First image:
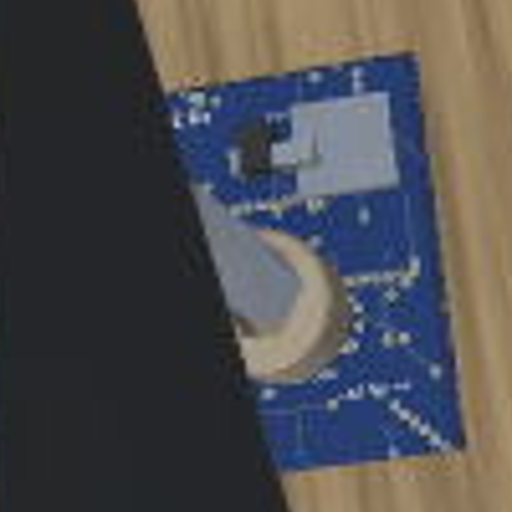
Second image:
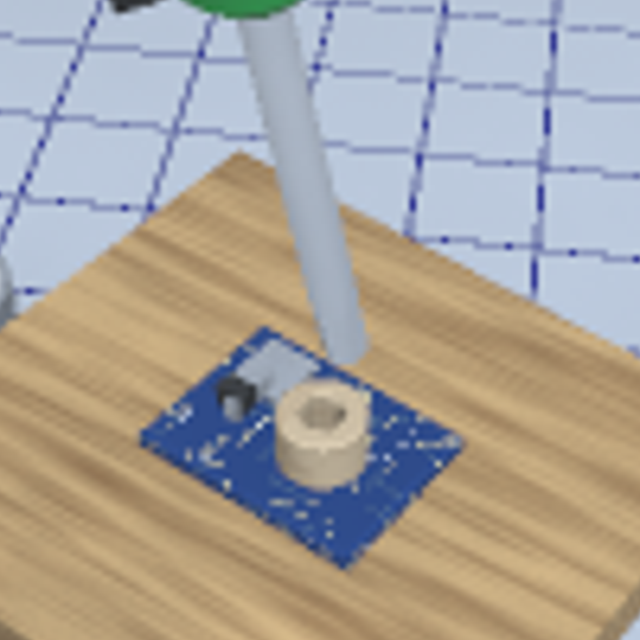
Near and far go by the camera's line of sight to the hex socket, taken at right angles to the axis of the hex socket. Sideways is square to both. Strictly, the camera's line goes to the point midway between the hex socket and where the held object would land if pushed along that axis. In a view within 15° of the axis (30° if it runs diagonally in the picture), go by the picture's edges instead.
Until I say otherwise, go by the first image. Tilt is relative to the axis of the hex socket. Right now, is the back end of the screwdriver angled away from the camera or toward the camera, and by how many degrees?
Away from the camera, 10 degrees
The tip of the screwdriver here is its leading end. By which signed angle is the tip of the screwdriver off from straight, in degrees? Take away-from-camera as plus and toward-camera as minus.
-10°
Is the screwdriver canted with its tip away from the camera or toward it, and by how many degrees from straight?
Tip toward the camera, 10°
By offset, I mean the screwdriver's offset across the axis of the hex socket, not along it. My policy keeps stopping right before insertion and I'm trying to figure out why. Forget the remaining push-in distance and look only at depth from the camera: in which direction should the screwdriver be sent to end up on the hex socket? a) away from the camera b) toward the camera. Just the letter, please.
a
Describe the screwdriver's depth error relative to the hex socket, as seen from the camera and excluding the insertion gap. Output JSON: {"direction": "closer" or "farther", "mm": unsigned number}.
{"direction": "closer", "mm": 4.0}
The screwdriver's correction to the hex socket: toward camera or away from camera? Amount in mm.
Away from camera, 4.0 mm.
